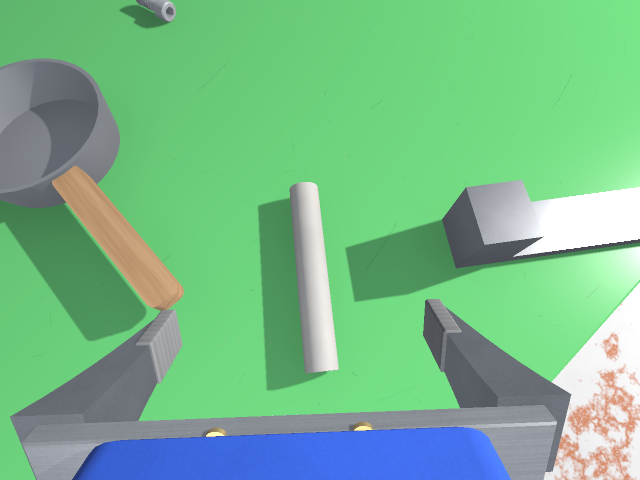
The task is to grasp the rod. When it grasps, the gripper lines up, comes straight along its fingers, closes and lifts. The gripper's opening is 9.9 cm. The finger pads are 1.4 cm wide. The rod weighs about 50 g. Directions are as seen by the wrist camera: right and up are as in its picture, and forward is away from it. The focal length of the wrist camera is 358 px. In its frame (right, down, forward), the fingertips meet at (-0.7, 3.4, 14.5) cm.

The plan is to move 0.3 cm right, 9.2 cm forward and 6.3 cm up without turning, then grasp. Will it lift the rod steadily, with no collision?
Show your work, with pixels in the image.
Open fingertips: (239, 198) and (388, 192)
Their height above the table: 5.3 cm
Way in: clear.
Between the pads: nothing. They close 3.4 cm short of it.
Answer: No.

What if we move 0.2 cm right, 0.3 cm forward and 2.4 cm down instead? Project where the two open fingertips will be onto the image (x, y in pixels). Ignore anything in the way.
(188, 384) and (427, 375)

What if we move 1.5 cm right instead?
(216, 327) and (460, 317)

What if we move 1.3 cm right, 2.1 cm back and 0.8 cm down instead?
(193, 366) and (479, 354)
